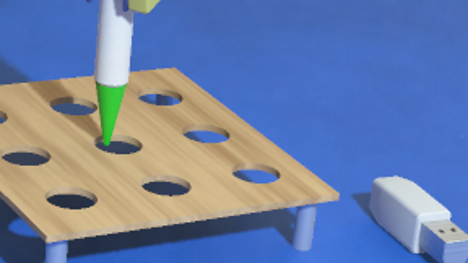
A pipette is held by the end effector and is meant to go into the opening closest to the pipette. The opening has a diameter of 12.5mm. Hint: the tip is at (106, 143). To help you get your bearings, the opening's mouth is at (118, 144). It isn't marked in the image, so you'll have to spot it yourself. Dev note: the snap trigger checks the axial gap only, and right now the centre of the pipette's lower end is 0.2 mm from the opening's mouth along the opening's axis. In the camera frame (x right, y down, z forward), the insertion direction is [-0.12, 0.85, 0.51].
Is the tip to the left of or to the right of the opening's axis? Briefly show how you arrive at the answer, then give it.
Tip at (106, 143), opening at (118, 144)
Gap along the axis ≈ 0.2 mm
Pushed straight in, it lands at (106, 144)
Its miss has a component of 11.7 px to the left
Scale that way ≈ 3.97 px/mm
Offset = 11.7 / 3.97 = 2.9 mm
So: Left
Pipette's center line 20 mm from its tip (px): (112, 69)
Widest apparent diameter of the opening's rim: 49 px
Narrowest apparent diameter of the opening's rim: 19 px
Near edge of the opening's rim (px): (117, 154)
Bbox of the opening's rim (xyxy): [93, 134, 142, 154]
